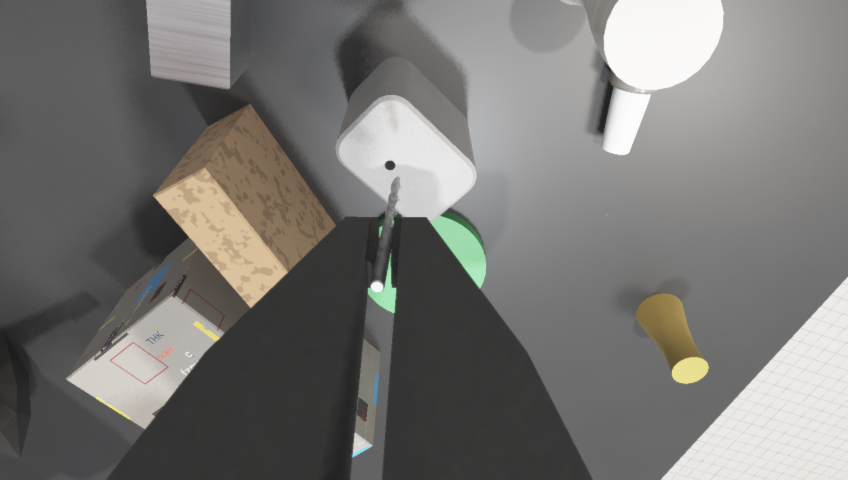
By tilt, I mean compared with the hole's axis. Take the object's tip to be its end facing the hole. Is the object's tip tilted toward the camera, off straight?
No.
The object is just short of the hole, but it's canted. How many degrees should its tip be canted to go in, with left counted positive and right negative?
+3°
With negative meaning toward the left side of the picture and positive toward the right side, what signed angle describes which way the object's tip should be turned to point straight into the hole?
-3°
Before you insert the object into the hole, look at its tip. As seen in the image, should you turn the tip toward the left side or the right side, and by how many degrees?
The left side, 3 degrees
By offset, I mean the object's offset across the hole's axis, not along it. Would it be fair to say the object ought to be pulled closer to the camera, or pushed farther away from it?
pushed
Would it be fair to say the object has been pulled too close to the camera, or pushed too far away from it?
pulled
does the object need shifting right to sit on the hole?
no
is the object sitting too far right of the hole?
yes
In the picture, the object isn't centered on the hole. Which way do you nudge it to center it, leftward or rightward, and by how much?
Leftward, 2.5 mm
